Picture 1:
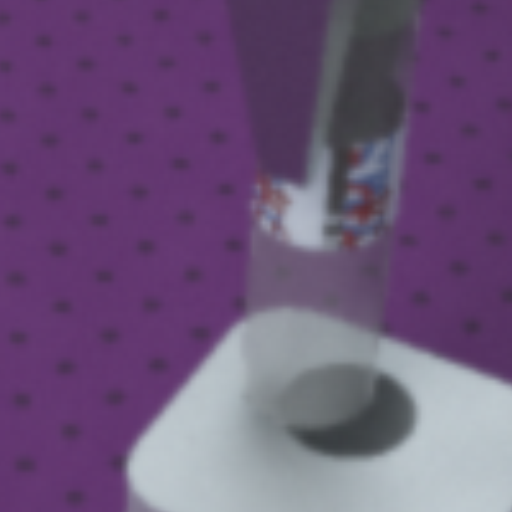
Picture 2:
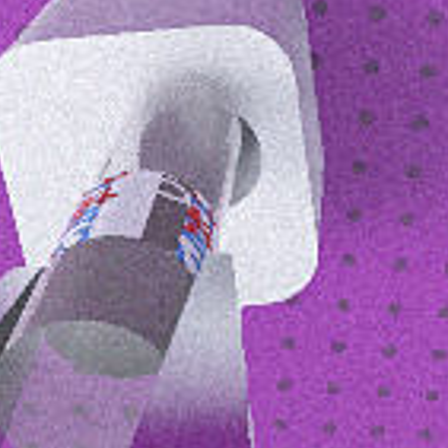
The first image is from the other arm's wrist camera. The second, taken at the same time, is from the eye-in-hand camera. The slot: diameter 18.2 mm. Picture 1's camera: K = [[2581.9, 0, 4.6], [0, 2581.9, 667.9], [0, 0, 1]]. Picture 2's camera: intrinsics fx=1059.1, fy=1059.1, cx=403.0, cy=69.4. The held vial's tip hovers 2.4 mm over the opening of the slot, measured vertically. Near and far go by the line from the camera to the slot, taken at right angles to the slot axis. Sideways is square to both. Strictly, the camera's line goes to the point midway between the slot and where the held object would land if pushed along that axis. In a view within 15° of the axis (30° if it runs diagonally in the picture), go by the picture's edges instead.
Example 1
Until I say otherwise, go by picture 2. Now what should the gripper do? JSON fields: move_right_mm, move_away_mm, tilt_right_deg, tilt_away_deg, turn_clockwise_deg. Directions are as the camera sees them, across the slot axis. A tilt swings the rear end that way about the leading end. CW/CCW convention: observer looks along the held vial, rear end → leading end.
{"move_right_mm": 3.7, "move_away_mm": 4.3, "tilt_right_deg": 0, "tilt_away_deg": 1, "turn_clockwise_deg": 0}
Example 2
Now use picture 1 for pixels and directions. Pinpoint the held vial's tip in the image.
[306, 388]
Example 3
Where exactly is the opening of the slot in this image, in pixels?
[347, 410]
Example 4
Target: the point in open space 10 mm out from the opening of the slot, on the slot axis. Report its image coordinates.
[355, 352]
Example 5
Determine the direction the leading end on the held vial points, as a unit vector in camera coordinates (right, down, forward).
[0.01, 0.68, 0.74]
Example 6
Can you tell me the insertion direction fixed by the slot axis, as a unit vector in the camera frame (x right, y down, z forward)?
[0.00, 0.66, 0.75]
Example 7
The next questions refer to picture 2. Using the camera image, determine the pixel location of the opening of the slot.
[200, 158]
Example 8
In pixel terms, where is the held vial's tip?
[181, 132]
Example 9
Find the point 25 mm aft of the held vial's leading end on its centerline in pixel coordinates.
[151, 218]
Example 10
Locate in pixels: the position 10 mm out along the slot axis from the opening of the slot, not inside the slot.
[190, 191]
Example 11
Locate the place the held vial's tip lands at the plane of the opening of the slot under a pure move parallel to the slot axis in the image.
[183, 125]
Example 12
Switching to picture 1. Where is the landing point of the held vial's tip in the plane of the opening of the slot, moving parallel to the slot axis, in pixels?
[304, 402]
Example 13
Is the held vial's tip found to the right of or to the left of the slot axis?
left
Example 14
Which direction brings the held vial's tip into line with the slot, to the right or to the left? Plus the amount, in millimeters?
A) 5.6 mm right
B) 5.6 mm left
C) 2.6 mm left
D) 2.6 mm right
A
